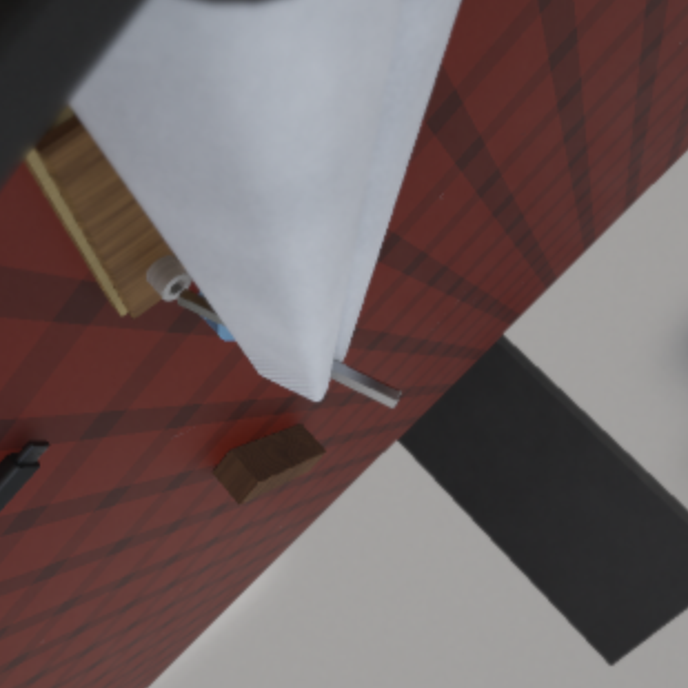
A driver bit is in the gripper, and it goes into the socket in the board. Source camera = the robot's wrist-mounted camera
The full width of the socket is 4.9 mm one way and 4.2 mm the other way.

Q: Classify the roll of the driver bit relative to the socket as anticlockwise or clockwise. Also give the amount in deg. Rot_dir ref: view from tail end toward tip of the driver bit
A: Hard to tell from this view: probably between 24° clockwise and 29° anticlockwise. I'd look again from closer, or from another side.
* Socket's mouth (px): [177, 287]
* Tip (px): [181, 295]
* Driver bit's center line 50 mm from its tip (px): [378, 390]
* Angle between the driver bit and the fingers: 90°
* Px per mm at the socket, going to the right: 4.4
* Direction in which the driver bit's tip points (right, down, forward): [-0.88, -0.44, 0.17]
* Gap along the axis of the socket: 2.4 mm
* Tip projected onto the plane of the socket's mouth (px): [175, 288]
